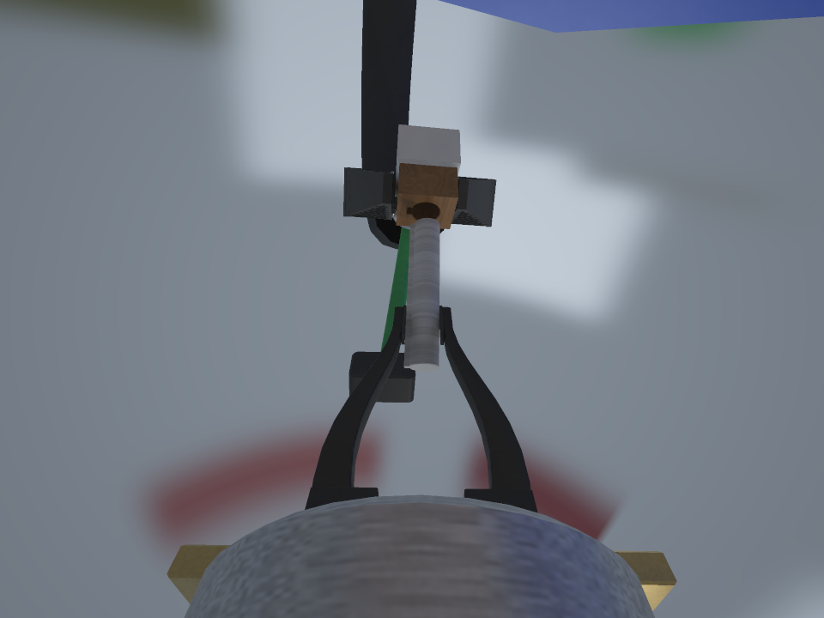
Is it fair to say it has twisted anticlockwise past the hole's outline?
Yes
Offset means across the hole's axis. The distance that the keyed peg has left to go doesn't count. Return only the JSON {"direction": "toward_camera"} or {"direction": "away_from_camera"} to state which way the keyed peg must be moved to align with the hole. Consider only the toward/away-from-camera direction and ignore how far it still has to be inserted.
{"direction": "toward_camera"}
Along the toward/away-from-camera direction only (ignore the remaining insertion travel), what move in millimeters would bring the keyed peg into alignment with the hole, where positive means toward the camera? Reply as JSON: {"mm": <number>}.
{"mm": 2.7}
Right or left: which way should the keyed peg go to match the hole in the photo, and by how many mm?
Left, 1.0 mm
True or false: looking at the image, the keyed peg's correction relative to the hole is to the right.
False
